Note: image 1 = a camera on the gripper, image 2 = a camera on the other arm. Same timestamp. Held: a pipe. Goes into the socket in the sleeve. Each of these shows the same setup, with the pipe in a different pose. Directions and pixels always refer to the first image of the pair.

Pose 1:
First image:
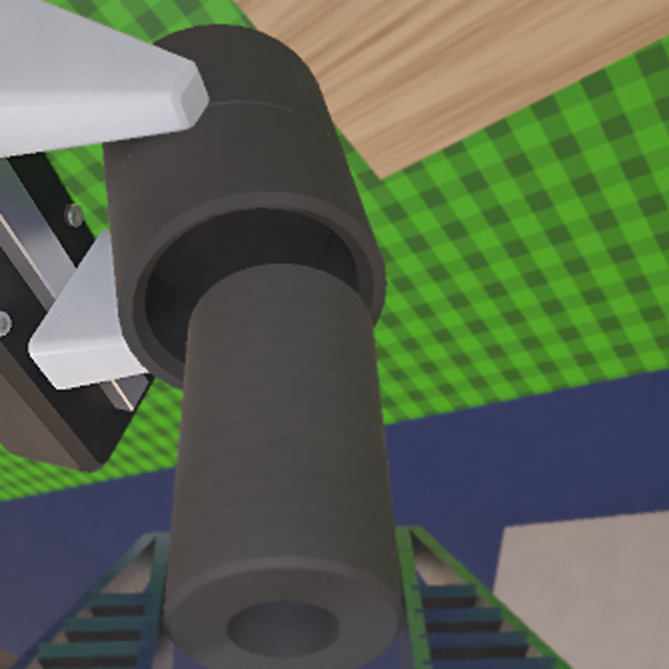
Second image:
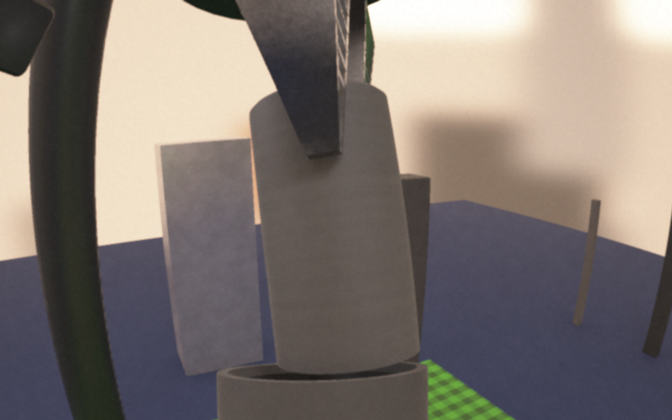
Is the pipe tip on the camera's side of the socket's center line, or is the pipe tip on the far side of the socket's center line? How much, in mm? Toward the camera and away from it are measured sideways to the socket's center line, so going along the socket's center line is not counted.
far side, 5 mm

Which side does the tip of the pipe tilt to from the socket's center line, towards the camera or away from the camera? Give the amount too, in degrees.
away, 4.1°

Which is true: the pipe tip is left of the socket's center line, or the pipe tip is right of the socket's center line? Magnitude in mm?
right, 3 mm

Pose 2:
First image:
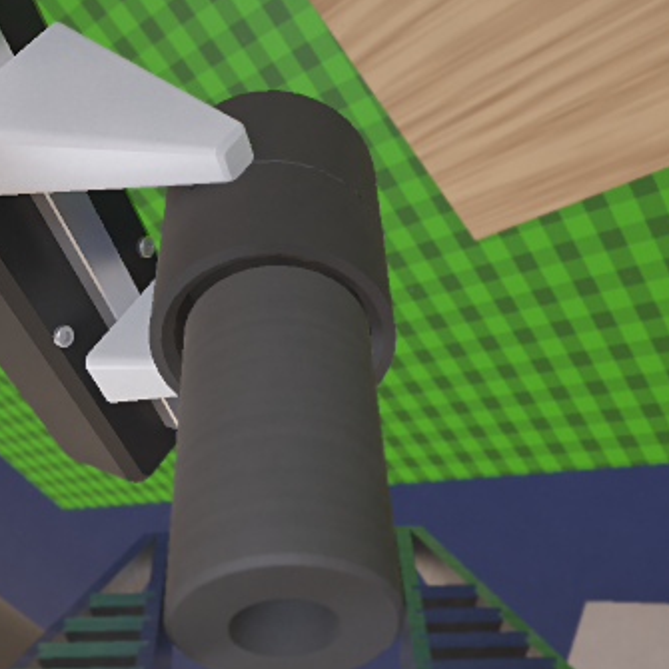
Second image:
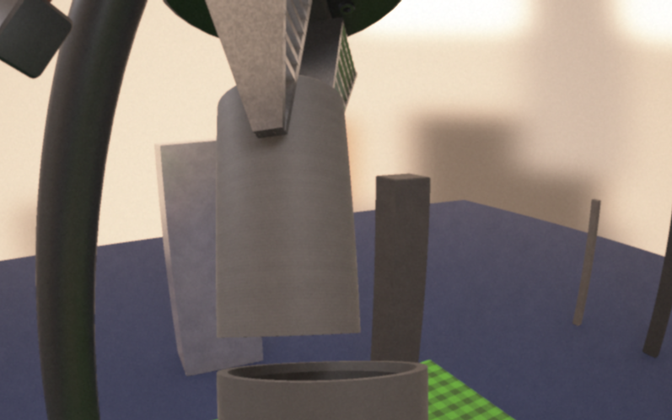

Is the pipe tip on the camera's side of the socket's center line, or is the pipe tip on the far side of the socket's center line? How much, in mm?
camera's side, 7 mm

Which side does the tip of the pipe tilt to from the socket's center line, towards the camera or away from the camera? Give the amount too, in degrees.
away, 0.8°

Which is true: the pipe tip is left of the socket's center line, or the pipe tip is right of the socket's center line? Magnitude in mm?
right, 1 mm

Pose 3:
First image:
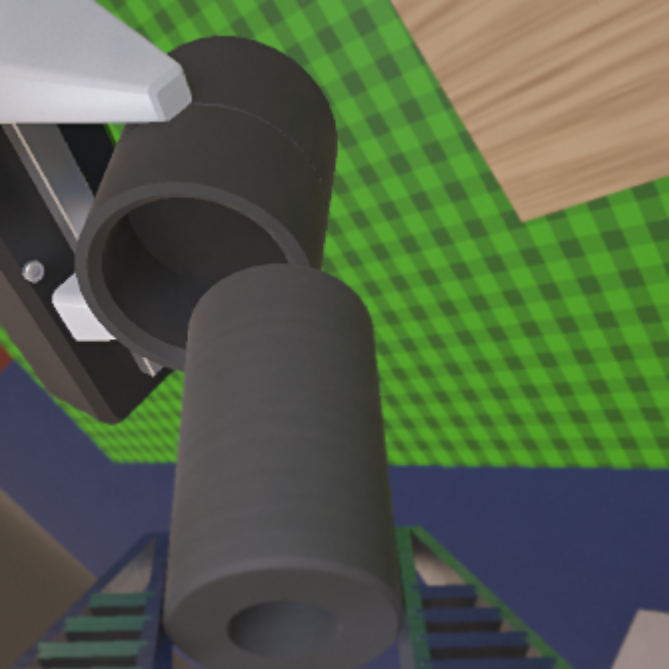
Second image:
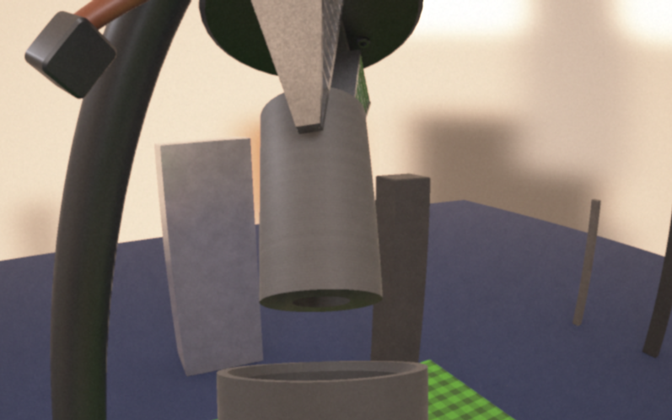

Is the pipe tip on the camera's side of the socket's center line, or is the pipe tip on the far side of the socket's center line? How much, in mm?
camera's side, 7 mm

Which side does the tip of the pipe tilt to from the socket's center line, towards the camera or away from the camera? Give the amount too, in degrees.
away, 3.0°

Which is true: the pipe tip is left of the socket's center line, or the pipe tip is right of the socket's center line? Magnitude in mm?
right, 16 mm

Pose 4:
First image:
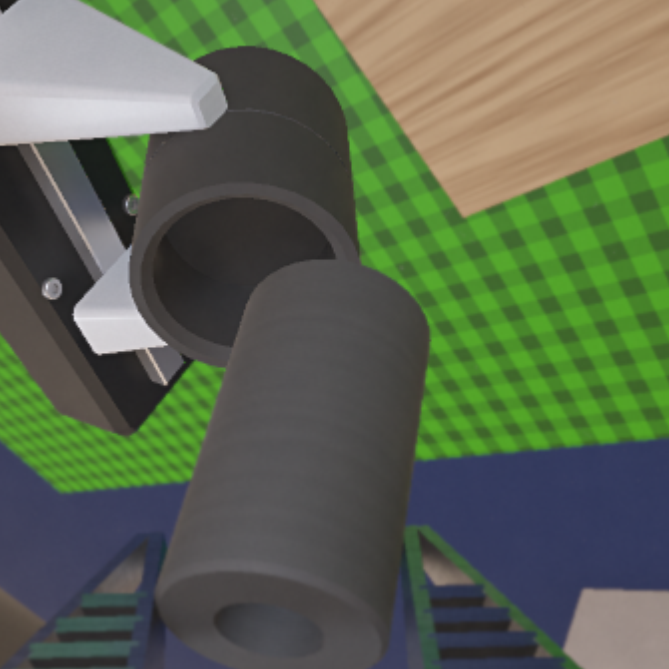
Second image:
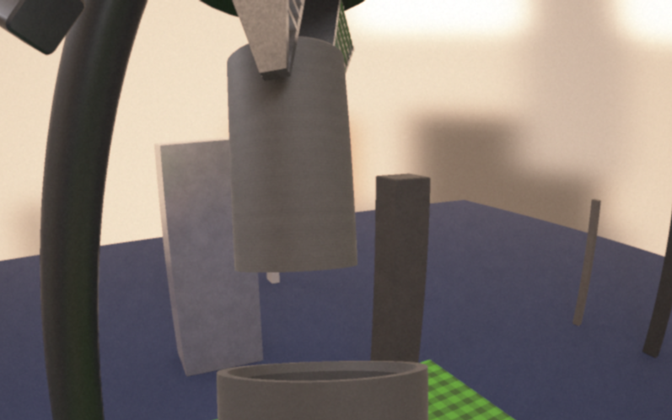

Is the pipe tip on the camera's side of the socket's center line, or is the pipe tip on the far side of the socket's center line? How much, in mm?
camera's side, 9 mm

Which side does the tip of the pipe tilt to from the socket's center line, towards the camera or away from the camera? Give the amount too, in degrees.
towards, 2.0°

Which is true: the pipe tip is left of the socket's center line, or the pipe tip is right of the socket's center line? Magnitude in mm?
right, 15 mm

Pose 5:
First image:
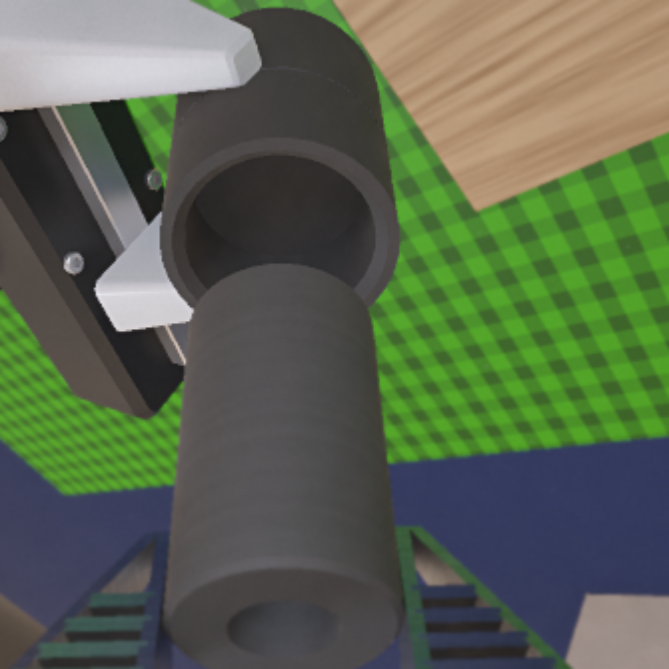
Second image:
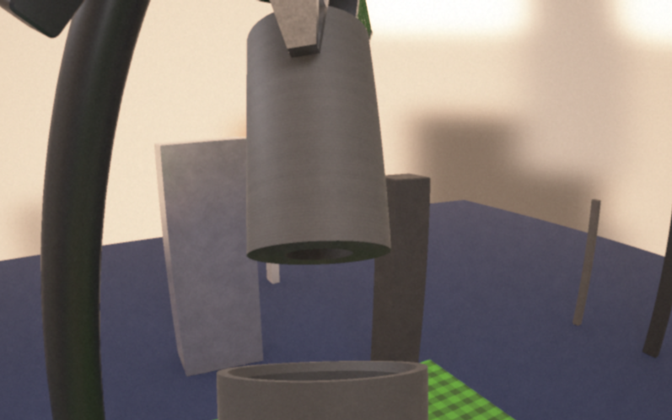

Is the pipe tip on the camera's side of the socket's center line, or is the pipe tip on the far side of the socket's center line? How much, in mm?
0 mm

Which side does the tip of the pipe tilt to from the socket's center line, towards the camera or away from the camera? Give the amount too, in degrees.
0.0°

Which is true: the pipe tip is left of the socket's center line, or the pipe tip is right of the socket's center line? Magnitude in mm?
0 mm

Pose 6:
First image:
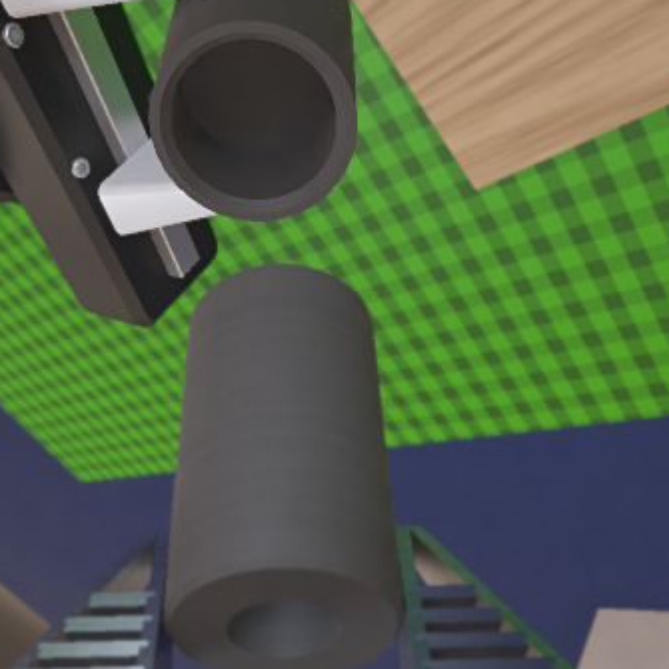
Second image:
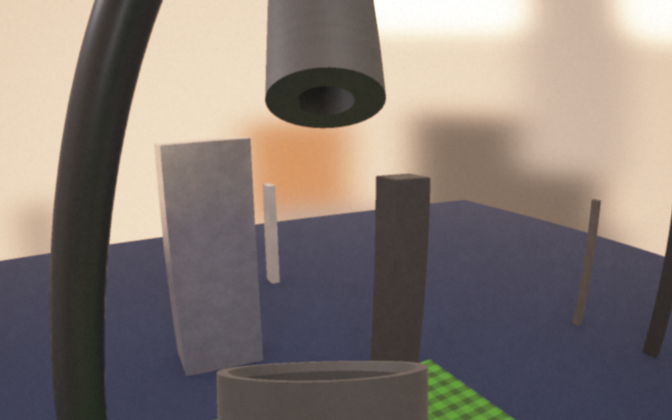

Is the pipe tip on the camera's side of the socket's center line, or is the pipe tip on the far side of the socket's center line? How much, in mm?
far side, 1 mm

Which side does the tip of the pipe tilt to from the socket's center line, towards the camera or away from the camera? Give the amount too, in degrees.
towards, 1.1°

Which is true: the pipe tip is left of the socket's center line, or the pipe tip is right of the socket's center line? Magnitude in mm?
right, 8 mm
